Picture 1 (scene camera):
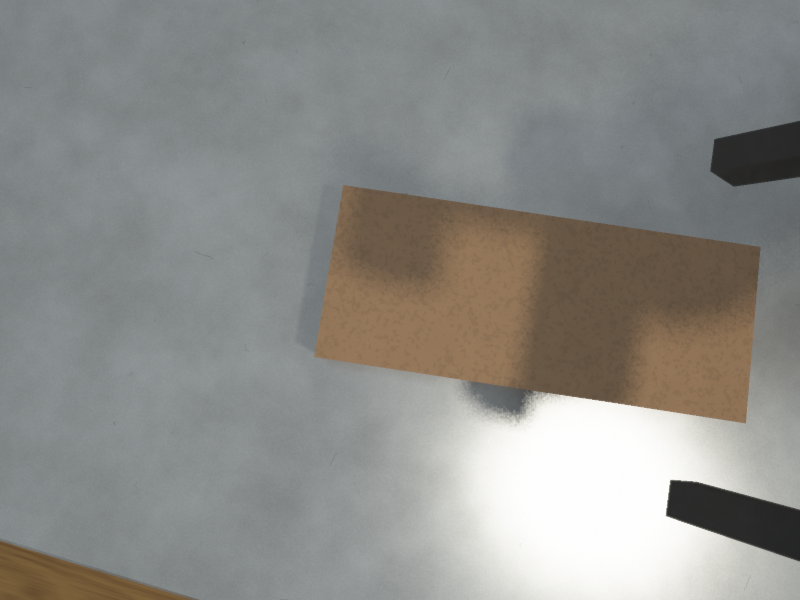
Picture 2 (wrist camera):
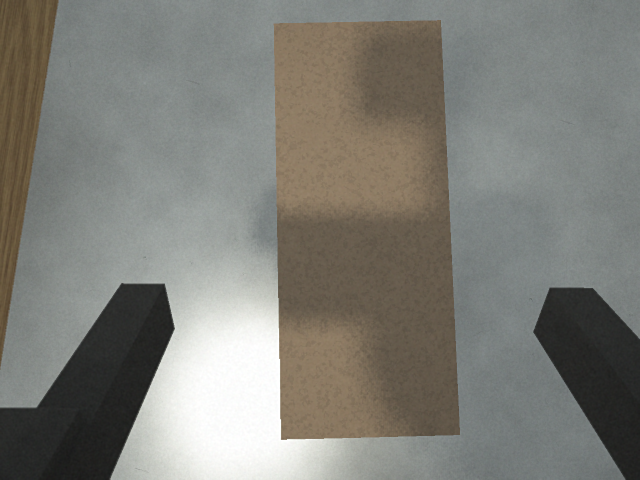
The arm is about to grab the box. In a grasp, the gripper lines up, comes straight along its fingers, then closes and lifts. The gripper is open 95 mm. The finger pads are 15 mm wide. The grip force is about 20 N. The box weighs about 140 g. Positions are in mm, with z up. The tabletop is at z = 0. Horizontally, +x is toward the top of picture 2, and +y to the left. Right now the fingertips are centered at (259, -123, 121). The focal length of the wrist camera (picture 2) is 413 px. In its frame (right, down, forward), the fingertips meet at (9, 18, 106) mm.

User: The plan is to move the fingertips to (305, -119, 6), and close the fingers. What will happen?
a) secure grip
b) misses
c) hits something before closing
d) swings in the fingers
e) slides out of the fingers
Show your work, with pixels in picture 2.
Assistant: Open fingertips: (241, 200) and (417, 202)
Their height above the table: 6 mm
Way in: a finger hits the box at (451, 251).
Answer: c
